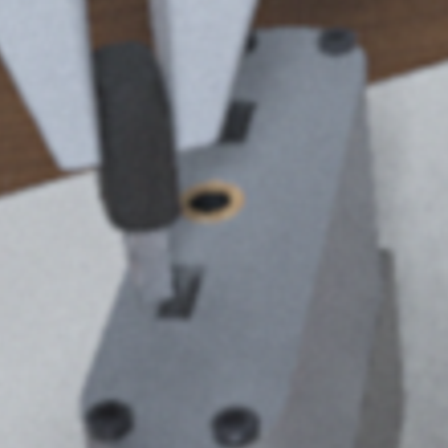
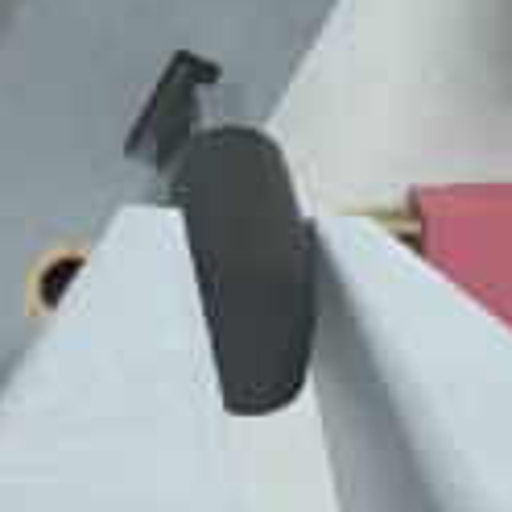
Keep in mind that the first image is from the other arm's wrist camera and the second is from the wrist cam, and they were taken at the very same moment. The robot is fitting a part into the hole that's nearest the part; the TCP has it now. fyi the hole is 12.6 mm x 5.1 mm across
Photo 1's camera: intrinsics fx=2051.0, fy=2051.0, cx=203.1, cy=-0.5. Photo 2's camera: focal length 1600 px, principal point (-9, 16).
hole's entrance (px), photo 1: (181, 291)
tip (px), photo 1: (148, 279)
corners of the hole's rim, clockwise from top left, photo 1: (172, 263), (207, 264), (190, 320), (154, 319)
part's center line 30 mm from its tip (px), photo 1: (127, 90)
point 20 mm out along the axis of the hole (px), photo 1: (164, 174)
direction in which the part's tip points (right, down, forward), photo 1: [0.09, 0.90, 0.42]
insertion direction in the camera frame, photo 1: [0.11, 0.86, 0.49]
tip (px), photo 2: (212, 139)
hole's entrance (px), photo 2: (170, 111)
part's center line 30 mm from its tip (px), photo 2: (248, 315)
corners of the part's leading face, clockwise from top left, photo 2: (194, 83), (240, 85), (229, 193), (184, 192)
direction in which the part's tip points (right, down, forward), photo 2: [0.03, -0.40, 0.91]
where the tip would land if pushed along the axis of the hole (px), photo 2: (209, 132)
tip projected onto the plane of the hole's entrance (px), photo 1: (150, 289)

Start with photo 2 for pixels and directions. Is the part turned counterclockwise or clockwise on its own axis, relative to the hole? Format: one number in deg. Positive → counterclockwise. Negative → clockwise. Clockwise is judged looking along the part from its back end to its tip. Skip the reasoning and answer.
25

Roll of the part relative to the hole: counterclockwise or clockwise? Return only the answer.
counterclockwise

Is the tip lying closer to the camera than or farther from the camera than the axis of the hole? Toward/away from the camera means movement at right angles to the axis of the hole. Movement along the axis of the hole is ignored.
farther

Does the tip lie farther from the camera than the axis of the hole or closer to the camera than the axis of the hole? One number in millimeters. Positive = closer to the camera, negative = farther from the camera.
-3

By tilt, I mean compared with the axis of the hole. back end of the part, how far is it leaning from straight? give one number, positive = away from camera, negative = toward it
+3°
